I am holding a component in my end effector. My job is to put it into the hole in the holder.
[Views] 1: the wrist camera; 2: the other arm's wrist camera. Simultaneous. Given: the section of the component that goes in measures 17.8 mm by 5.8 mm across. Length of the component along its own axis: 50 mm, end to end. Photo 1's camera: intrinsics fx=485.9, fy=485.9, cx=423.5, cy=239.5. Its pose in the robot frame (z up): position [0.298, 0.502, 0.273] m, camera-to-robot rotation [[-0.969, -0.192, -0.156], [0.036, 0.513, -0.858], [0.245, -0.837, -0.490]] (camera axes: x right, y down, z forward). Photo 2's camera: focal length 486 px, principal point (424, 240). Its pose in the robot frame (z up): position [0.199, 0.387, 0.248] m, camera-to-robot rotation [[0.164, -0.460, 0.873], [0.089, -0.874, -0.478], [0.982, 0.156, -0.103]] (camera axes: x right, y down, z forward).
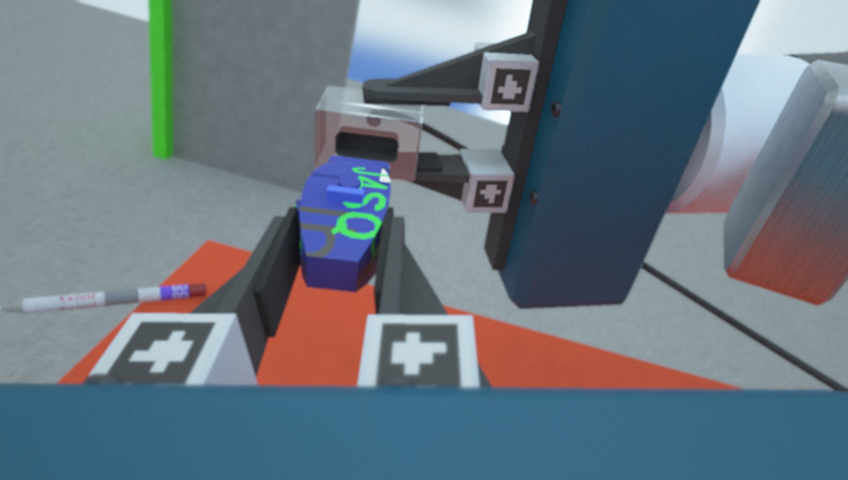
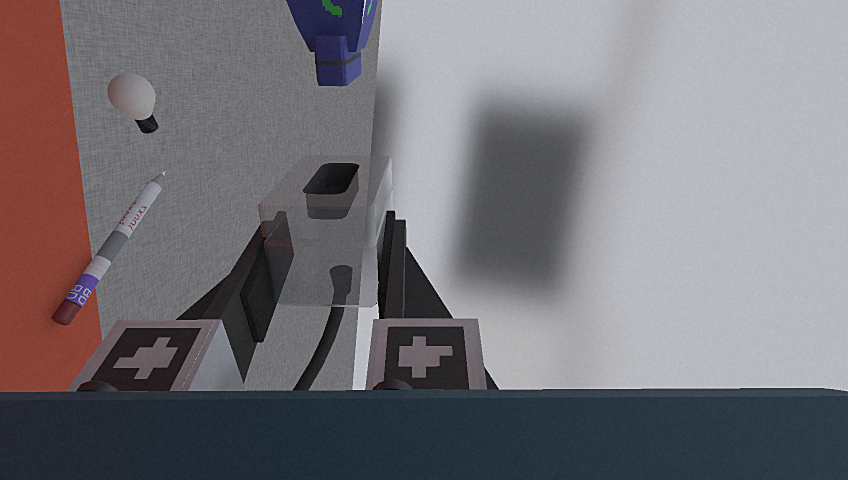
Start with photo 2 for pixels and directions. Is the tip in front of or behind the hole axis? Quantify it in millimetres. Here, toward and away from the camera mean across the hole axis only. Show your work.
Photo 2: tip at (341, 79), hole at (333, 177)
Photo 1: tip at (359, 167), hole at (366, 147)
Let g be the gap along the axis, d the offset away from photo 2's camera, and s the offset to the right in photo 2
s ≈ 3.3 mm
In photo 2 it looks 19.6 mm out along the axis: 0.95 g + 0.32 d - 0.01 s = 19.6
In photo 1 it looks -0.6 mm across the axis (right is positive): -0.93 d - 0.38 s = -0.6
Solving: g = 20.9 mm, d = -0.7 mm
=> 0.7 mm in front
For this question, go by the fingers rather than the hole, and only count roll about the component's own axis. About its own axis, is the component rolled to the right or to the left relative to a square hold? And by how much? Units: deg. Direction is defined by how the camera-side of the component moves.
8° left
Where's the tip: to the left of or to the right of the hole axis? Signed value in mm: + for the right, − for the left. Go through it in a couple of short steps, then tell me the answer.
Tip at (341, 79), hole at (333, 177)
Gap along the axis ≈ 21.0 mm
Pushed straight in, it lands at (348, 177)
Its miss has a component of 15.1 px to the right
Scale that way ≈ 4.53 px/mm
Offset = 15.1 / 4.53 = 3.3 mm
=> 3.3
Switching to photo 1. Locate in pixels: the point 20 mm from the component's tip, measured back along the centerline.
(350, 202)
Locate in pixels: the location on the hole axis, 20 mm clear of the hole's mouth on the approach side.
(359, 175)
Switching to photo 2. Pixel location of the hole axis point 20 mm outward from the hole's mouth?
(325, 84)
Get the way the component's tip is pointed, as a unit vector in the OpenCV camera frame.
[0.00, 0.90, 0.44]
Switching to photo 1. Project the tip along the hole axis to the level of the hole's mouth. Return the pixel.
(367, 138)
